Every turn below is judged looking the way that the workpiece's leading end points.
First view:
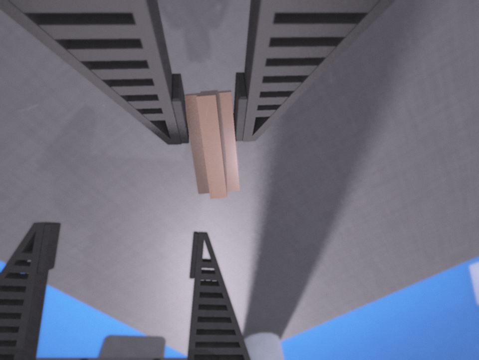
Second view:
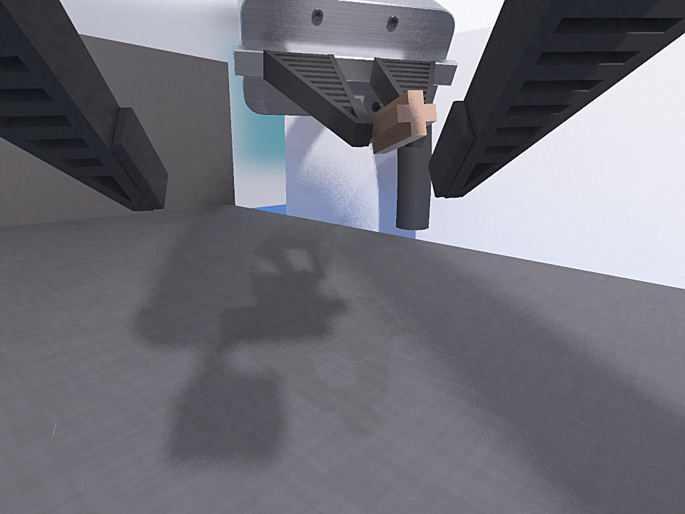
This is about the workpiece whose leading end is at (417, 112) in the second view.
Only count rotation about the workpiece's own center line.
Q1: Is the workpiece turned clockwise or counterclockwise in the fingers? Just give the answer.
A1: Clockwise
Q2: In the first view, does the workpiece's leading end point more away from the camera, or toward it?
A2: Away
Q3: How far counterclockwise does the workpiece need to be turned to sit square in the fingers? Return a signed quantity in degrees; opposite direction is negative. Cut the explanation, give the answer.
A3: 4
